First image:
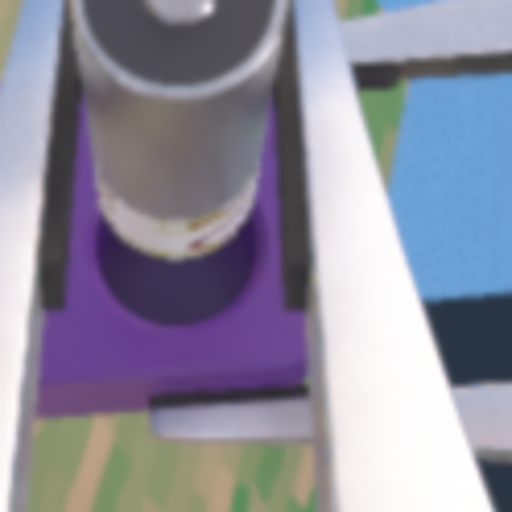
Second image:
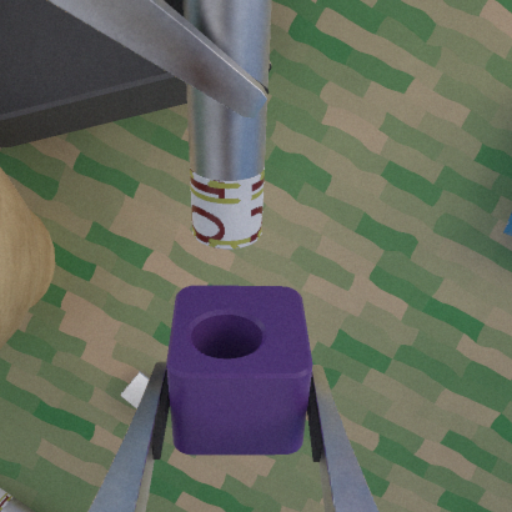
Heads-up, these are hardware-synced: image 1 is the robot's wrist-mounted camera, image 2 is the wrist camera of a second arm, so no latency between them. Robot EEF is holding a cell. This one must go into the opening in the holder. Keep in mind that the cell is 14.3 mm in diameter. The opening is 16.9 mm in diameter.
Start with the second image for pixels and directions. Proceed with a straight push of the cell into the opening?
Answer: Yes. It's lined up and straight, so slide it straight in.
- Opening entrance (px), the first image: (176, 242)
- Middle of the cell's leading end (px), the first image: (176, 179)
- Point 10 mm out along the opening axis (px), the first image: (176, 220)
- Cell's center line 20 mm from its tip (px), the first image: (177, 118)
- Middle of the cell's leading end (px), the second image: (227, 232)
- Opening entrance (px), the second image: (226, 332)
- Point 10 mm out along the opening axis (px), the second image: (227, 297)
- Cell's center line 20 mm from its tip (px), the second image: (227, 136)
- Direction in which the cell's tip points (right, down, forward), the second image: [-0.04, 0.78, 0.63]
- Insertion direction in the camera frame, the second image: [-0.04, 0.78, 0.62]
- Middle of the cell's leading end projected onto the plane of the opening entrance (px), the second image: (226, 332)
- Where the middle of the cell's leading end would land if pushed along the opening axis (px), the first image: (176, 242)
